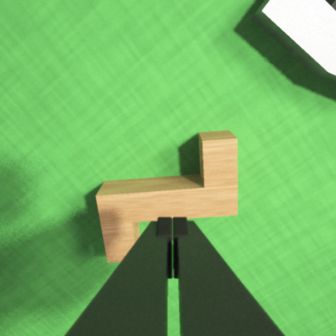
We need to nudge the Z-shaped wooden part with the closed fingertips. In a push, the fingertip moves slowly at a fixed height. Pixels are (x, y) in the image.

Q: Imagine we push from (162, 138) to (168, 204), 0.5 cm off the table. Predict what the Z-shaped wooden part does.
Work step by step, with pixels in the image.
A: In the image, it goes mostly down.
The center of mass is at (167, 197). Projected to the push's height, it's at (167, 191).
The push's line passes through the center of mass.
Pushing down, through the center of mass, slides it with almost no turn.
Answer: It slides along with almost no turn.
